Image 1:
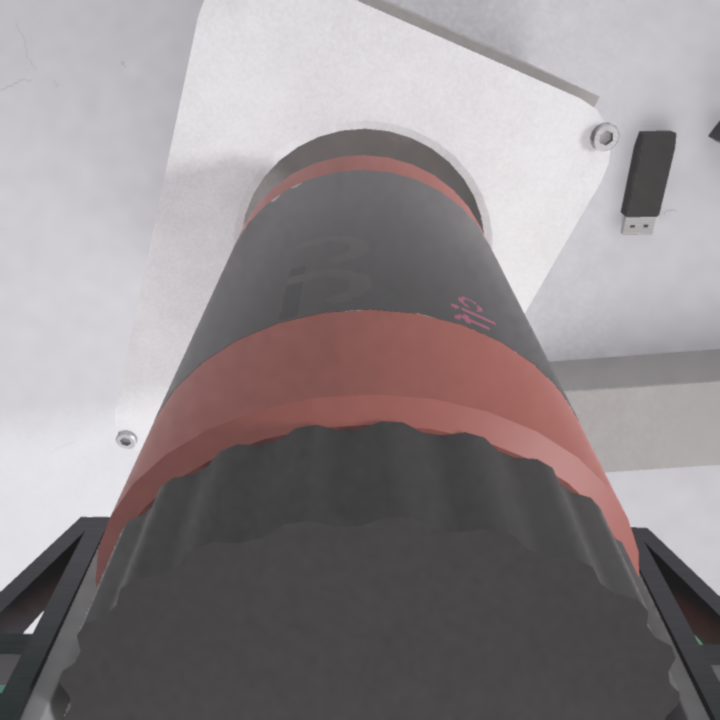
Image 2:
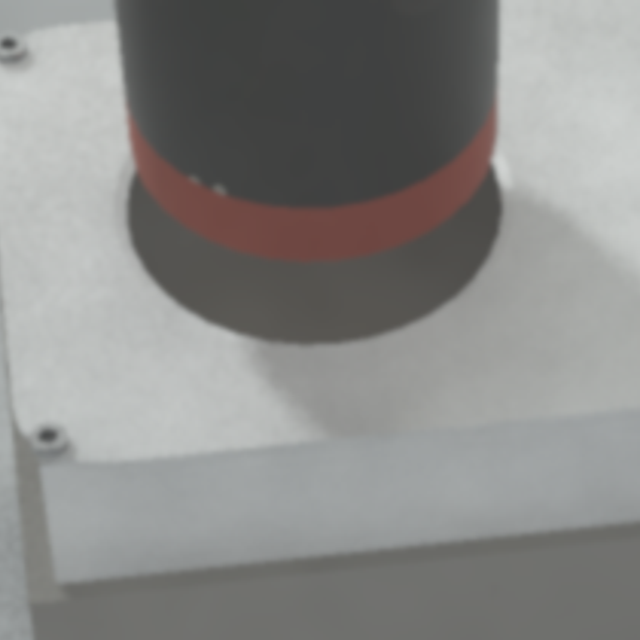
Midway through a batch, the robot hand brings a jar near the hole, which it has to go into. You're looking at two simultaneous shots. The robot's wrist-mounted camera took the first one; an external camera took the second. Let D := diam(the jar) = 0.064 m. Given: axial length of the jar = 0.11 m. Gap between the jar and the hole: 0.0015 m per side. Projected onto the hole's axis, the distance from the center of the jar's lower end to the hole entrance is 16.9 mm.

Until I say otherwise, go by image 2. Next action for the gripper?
It's lined up and straight, so guide it straight in.
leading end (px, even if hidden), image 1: [361, 283]
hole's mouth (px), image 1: [363, 257]
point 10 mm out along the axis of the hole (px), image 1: [363, 271]
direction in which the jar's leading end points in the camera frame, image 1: [0.00, -0.53, 0.85]
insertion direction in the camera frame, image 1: [0.00, -0.53, 0.85]
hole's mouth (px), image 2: [314, 201]
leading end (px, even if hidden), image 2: [314, 133]
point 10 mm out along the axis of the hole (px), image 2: [312, 160]
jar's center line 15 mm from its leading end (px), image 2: [311, 70]
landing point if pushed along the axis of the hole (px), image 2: [317, 202]
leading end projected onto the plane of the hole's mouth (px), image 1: [361, 258]
